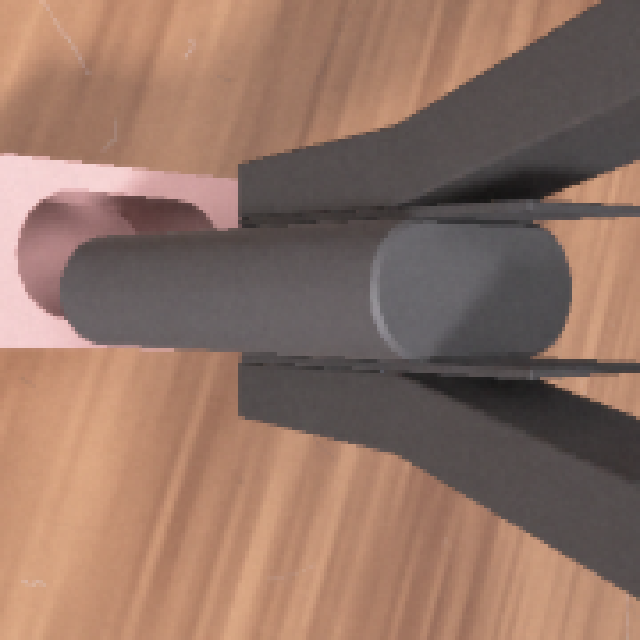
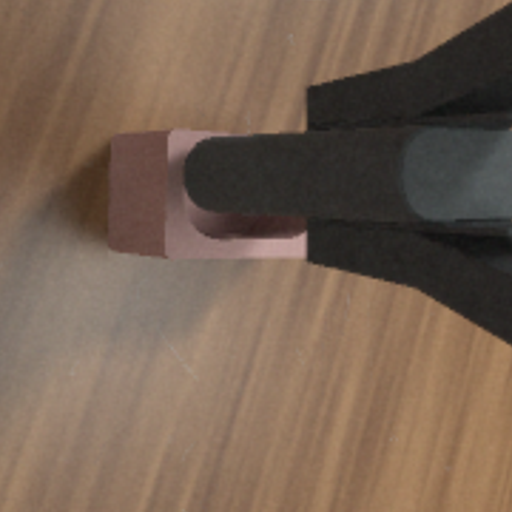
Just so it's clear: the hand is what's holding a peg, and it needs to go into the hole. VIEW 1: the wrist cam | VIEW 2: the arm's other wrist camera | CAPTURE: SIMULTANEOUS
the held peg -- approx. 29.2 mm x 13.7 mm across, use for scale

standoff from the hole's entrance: 2 mm
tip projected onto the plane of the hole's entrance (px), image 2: (242, 174)
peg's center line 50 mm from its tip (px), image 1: (442, 289)
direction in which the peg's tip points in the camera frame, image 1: [-0.63, 0.01, 0.78]
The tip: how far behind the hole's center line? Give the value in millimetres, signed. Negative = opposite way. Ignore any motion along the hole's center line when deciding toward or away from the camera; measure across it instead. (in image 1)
3
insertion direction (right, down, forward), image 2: [-0.63, 0.00, 0.78]
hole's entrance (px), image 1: (125, 258)
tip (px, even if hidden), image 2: (249, 174)
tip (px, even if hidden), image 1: (155, 290)
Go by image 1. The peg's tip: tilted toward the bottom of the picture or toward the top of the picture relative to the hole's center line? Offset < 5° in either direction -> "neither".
neither
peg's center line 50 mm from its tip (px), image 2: (446, 174)
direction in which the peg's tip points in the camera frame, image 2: [-0.63, 0.00, 0.78]
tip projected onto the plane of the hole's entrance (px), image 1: (145, 290)
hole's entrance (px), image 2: (255, 196)
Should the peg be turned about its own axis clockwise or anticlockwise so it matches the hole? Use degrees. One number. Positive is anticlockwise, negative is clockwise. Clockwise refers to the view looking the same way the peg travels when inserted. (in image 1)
-2
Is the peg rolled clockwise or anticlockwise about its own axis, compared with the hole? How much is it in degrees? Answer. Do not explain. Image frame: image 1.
anticlockwise, 2°
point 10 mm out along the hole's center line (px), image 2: (287, 197)
